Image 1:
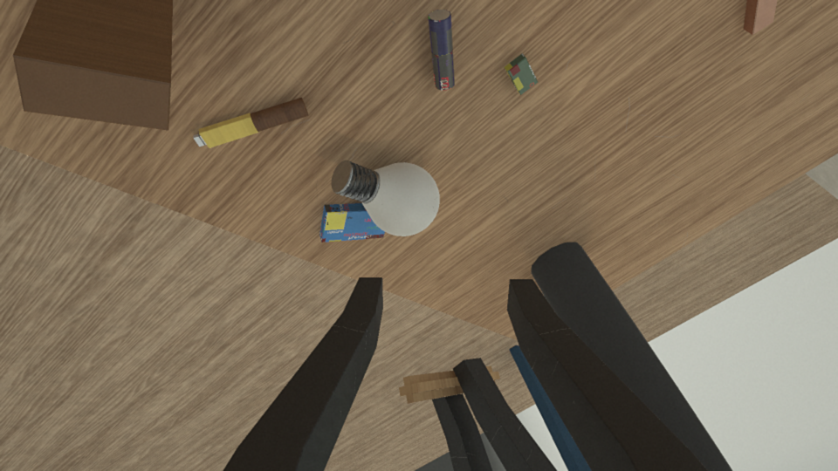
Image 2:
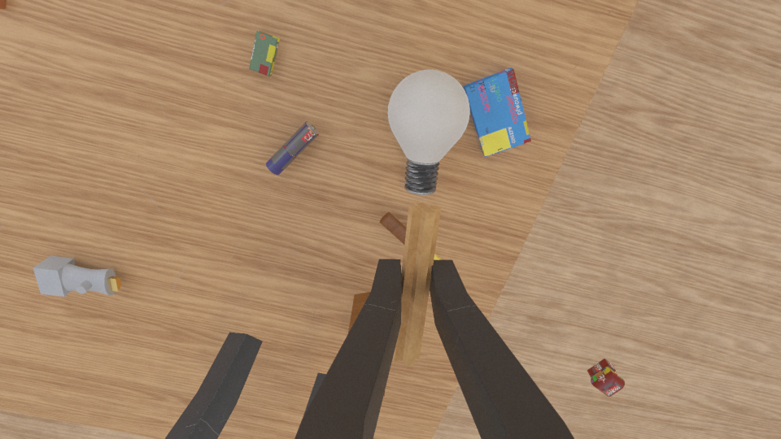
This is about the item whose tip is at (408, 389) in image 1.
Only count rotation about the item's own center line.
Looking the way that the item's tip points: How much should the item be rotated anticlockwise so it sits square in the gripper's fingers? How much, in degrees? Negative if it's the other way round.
-17
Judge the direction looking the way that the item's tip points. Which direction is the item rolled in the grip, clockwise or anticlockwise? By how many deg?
17° anticlockwise
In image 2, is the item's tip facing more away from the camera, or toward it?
away
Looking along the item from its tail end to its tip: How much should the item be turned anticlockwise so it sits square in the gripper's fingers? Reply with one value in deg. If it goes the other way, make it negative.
-17
